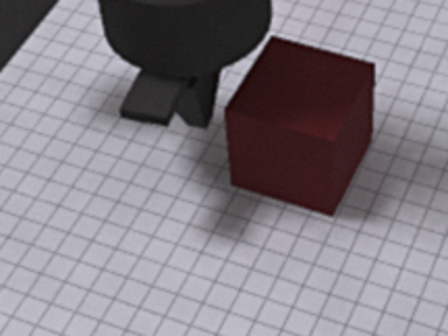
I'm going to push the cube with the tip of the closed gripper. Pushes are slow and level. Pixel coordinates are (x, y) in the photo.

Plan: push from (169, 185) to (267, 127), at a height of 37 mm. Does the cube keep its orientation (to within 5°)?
Yes
